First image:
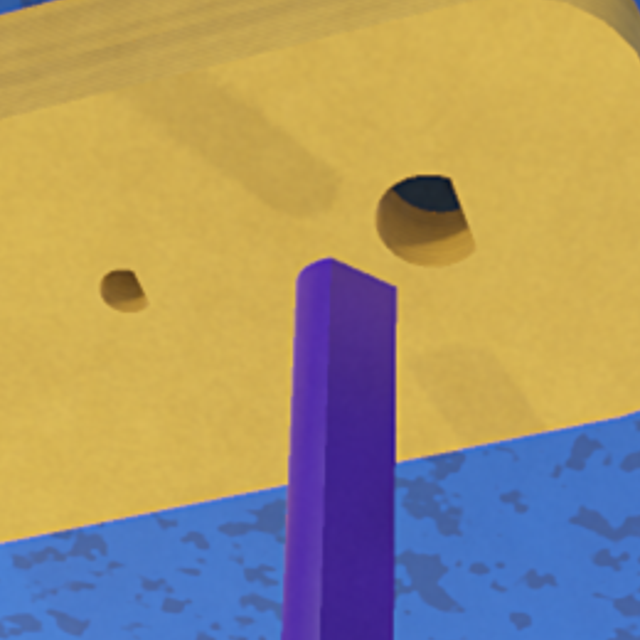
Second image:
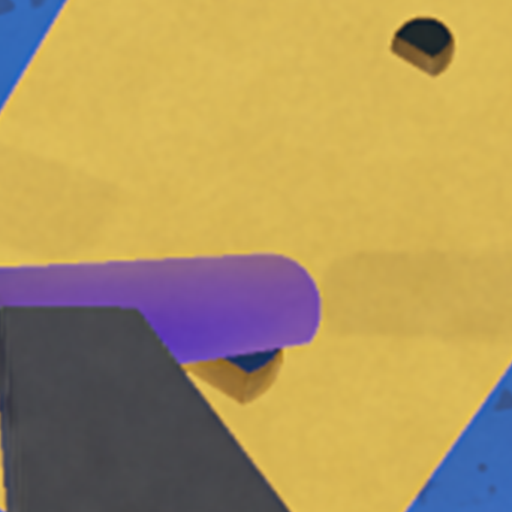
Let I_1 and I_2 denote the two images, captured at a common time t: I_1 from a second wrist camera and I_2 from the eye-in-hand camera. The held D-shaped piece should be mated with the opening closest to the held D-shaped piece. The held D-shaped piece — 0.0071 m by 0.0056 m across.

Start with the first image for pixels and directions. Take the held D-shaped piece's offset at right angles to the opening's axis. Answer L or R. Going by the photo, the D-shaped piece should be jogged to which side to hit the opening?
R
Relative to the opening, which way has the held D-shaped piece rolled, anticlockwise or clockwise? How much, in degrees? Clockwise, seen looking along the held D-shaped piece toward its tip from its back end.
anticlockwise, 32 deg
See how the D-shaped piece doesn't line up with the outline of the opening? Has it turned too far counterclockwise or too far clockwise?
counterclockwise
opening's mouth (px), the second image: [222, 350]
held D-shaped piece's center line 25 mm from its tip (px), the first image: [338, 612]
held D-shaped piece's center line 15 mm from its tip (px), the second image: [185, 317]
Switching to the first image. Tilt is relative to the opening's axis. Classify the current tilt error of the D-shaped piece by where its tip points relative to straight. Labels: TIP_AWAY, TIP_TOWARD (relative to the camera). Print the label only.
TIP_TOWARD
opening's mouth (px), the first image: [431, 221]
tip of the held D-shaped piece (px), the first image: [346, 284]
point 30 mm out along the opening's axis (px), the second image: [187, 504]
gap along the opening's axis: 6 mm
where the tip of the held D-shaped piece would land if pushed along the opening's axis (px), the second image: [272, 283]
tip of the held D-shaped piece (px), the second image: [267, 308]
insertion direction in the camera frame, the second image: [0.20, -0.30, 0.93]
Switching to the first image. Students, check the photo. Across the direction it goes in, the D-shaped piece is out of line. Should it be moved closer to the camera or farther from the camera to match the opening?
Closer
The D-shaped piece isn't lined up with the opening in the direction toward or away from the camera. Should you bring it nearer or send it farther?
Nearer
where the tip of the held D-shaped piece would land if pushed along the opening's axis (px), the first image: [355, 235]
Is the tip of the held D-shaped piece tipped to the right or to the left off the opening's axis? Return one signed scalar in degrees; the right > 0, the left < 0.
-7
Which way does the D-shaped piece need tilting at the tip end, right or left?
Right
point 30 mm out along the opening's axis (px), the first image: [395, 501]
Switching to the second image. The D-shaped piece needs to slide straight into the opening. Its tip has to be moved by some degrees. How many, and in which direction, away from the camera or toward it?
10 degrees, toward the camera.
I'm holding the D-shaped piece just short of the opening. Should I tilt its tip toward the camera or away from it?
Toward the camera.
